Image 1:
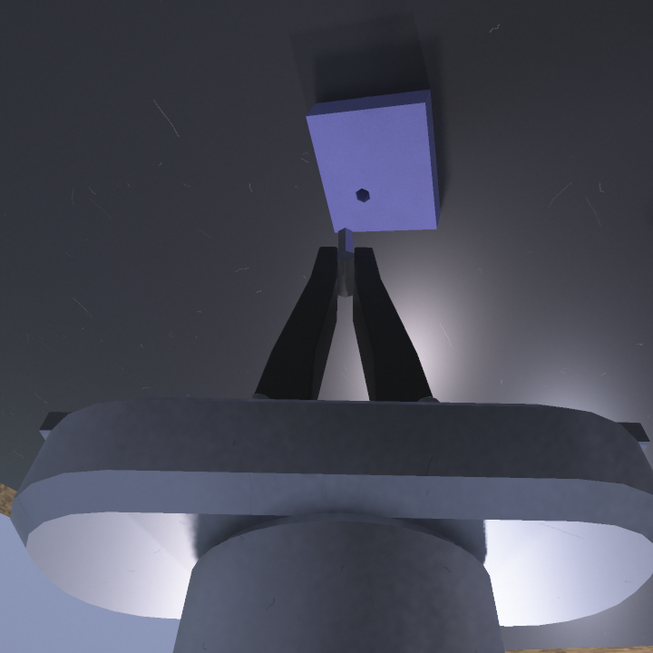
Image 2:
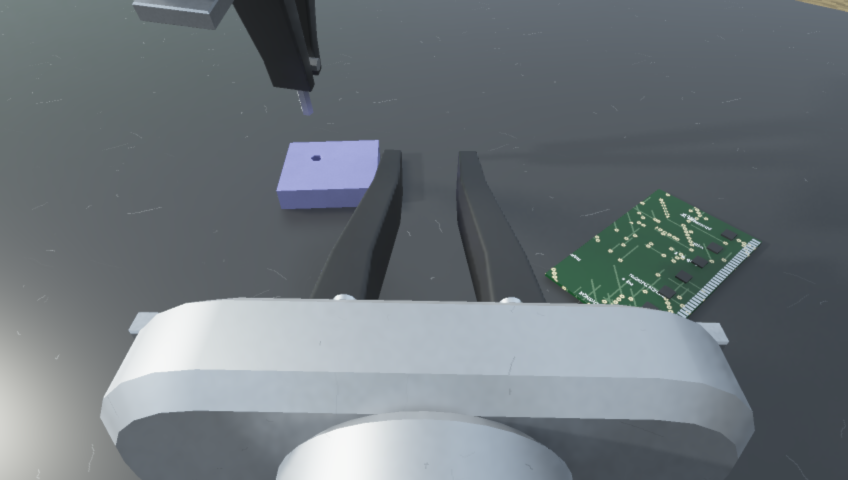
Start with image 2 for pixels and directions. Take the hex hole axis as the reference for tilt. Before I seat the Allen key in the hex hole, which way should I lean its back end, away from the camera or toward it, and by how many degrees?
Away from the camera, by 15 degrees.
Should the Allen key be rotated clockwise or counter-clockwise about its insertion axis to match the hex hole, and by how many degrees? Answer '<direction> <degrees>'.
counter-clockwise 12
